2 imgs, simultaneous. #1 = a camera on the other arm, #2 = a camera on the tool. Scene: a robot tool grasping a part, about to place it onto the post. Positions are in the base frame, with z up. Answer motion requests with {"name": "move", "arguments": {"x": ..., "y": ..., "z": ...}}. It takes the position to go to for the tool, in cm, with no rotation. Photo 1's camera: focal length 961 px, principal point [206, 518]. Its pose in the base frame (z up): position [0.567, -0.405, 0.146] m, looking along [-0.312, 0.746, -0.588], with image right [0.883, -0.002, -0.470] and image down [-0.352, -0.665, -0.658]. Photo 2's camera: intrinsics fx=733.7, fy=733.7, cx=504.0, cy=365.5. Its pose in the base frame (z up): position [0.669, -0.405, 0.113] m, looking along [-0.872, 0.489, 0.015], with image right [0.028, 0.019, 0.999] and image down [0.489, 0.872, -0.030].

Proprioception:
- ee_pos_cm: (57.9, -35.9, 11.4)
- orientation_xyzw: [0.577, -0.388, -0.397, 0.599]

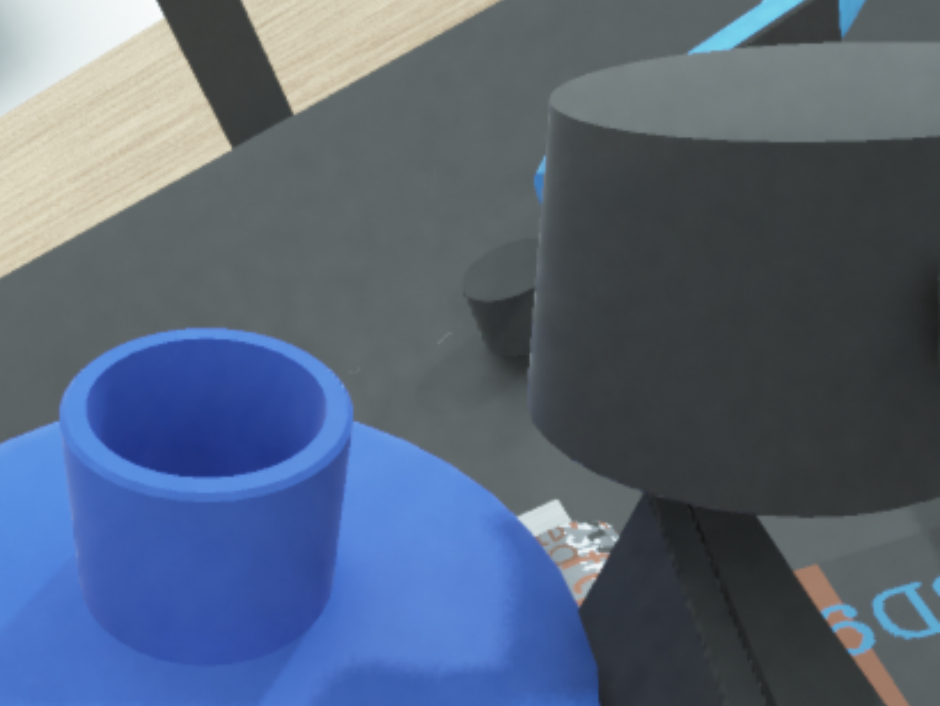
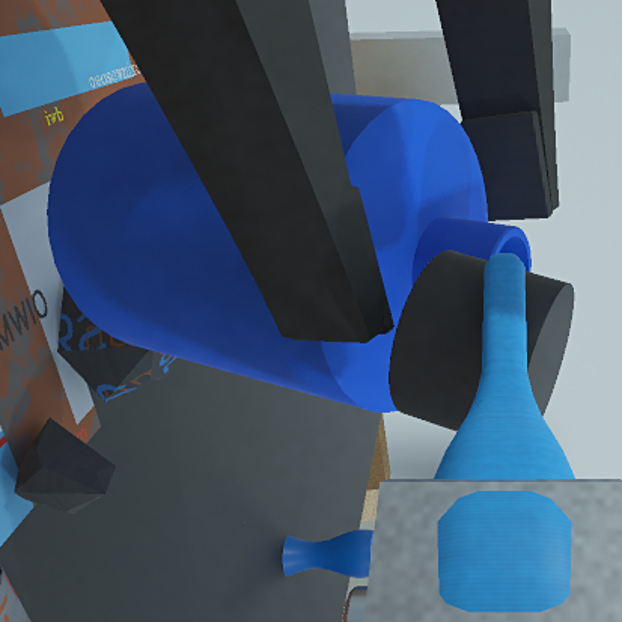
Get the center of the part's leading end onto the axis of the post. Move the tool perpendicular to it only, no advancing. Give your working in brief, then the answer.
Now at (57.9, -35.9, 11.4)
Move by (-2.7, 0.4, 1.4)
x: 57.9 - 2.7 = 55.2
y: -35.9 + 0.4 = -35.5
z: 11.4 + 1.4 = 12.8
So: {"name": "move", "arguments": {"x": 55.2, "y": -35.5, "z": 12.8}}

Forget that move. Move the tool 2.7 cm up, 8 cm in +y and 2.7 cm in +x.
{"name": "move", "arguments": {"x": 60.6, "y": -27.9, "z": 14.1}}
